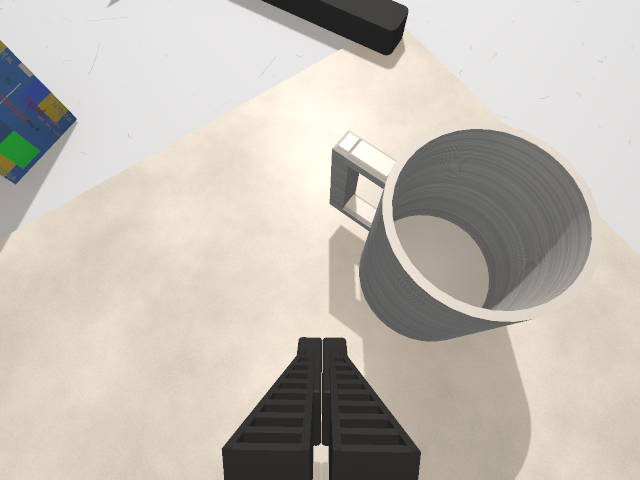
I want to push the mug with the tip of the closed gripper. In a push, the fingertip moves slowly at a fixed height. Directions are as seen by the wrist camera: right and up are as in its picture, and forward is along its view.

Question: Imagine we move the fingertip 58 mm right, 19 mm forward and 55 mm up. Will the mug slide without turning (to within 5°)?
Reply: Yes

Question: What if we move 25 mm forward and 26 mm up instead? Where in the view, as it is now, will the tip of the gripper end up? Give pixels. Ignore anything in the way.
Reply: (321, 286)

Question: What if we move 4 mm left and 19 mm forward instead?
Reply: (313, 346)

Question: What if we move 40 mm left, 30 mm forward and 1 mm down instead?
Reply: (237, 342)
